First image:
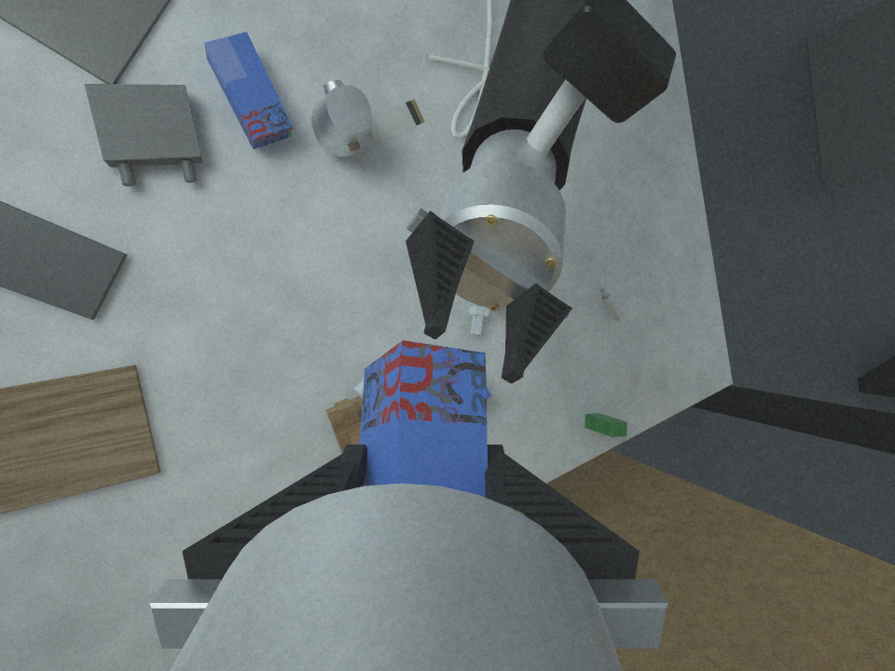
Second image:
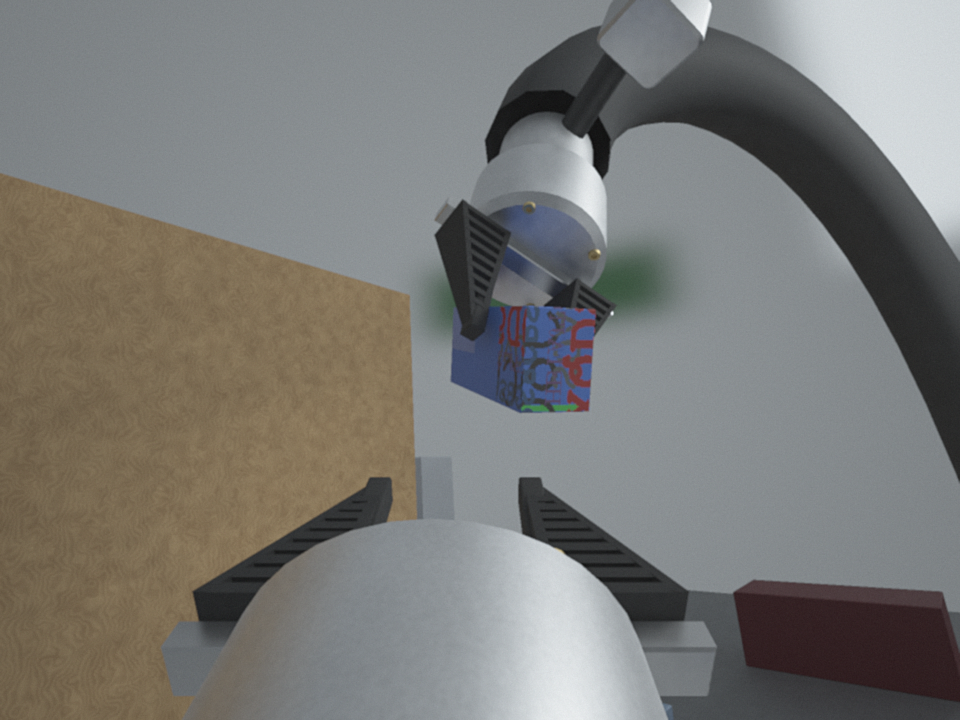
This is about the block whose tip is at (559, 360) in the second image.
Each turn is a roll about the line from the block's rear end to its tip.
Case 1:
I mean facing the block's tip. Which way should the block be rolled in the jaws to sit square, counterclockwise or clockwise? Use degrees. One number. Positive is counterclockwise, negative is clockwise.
-26

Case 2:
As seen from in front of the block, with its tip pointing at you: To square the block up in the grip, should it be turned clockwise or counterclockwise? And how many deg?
clockwise, 26 degrees
